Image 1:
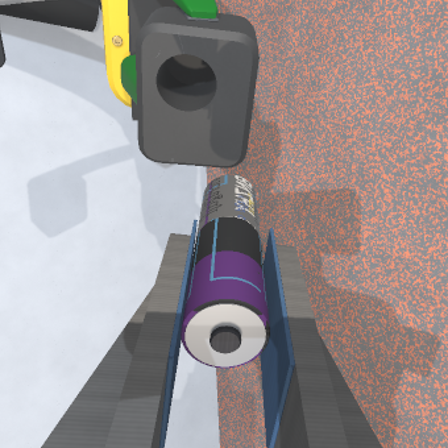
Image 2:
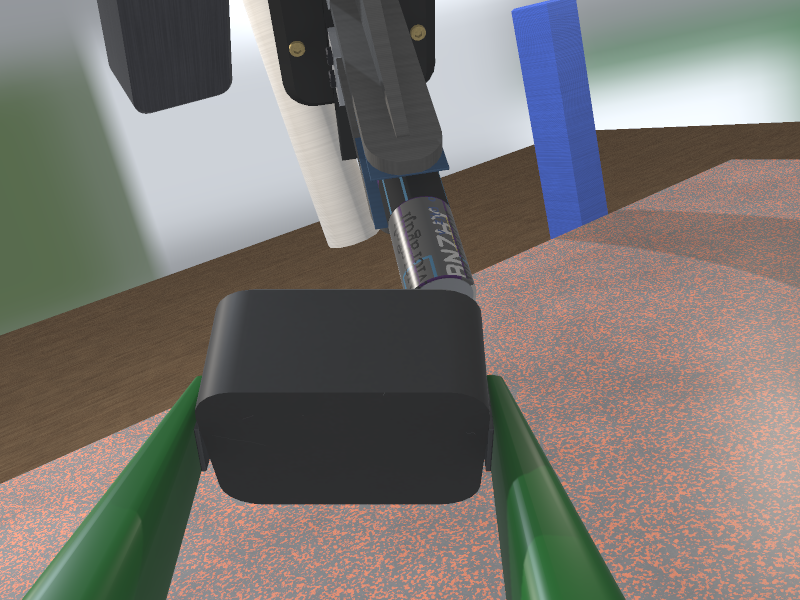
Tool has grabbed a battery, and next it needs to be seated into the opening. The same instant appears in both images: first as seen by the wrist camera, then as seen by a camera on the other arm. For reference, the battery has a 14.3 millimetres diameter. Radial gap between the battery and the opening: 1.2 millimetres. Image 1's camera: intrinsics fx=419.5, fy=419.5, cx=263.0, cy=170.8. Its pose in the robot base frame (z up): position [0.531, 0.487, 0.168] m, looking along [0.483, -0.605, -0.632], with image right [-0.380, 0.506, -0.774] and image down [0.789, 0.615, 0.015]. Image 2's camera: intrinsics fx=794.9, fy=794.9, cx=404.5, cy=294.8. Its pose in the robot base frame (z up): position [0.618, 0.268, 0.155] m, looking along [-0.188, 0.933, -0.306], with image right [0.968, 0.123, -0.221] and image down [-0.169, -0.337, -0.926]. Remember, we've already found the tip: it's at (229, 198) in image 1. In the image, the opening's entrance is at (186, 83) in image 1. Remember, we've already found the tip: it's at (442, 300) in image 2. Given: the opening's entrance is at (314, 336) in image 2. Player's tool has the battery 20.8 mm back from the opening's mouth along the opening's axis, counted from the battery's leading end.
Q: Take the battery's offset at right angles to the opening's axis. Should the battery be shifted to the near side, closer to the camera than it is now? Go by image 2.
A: Yes
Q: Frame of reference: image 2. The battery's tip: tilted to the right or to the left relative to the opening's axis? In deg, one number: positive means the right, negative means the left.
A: 10.5
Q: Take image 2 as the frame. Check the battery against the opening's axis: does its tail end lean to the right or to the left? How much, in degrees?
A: Left, 10.5°
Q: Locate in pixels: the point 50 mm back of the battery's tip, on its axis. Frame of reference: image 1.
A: (225, 336)
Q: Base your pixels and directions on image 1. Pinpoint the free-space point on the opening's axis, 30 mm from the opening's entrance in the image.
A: (174, 134)
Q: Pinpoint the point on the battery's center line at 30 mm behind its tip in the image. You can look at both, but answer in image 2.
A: (414, 199)
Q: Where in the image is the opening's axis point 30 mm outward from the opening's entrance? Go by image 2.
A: (326, 217)
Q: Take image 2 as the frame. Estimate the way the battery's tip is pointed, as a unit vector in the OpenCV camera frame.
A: [0.18, 0.75, -0.63]
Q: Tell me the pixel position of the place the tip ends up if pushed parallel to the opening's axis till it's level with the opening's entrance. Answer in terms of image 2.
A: (446, 384)
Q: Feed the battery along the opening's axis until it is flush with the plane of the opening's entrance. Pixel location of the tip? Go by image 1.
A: (229, 158)
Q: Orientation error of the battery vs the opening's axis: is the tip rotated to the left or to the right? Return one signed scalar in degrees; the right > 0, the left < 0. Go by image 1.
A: 1.8
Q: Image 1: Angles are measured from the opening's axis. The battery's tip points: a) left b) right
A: b
